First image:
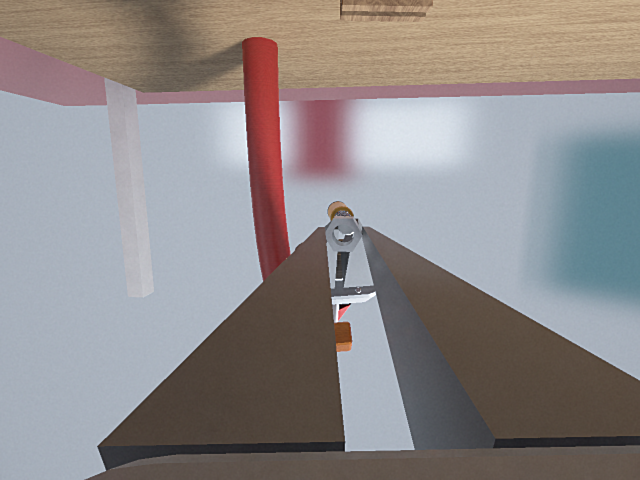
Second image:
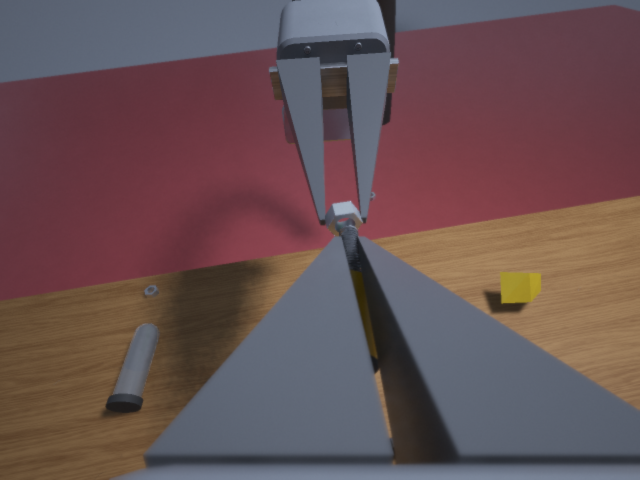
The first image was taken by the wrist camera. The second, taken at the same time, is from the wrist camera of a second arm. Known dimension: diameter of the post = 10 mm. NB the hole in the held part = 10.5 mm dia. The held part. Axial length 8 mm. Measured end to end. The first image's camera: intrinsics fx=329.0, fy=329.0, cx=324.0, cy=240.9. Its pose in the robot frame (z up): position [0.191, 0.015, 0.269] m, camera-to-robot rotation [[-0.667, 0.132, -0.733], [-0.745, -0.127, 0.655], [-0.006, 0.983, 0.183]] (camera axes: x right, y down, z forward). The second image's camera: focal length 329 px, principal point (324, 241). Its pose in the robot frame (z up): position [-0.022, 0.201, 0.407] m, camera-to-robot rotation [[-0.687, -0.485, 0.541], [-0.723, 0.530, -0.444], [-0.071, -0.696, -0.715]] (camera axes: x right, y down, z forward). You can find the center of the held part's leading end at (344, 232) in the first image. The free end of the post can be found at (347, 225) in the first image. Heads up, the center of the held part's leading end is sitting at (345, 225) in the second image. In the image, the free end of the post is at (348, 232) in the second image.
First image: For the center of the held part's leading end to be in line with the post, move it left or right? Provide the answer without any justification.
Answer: Right

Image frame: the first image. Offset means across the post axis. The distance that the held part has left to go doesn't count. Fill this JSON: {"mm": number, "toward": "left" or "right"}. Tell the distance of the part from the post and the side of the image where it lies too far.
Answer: {"mm": 1.6, "toward": "left"}

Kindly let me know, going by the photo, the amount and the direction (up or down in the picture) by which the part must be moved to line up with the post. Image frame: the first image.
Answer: Up, 3.0 mm

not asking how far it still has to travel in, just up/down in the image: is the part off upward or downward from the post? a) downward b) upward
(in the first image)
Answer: a

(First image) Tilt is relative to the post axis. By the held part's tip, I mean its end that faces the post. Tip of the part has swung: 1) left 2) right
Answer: 2

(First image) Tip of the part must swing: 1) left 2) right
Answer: 1
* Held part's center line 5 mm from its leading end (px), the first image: (343, 233)
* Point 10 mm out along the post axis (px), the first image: (349, 228)
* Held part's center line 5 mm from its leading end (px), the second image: (343, 218)
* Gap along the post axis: 1.6 mm
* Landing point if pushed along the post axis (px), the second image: (345, 227)
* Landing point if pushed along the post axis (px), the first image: (344, 231)

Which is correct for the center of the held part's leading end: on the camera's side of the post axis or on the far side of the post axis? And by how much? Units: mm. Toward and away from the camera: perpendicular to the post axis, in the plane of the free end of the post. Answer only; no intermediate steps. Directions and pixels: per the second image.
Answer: 3.1 mm to the camera's side

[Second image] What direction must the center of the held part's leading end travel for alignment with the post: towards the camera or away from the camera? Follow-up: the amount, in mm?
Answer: 3.1 mm away
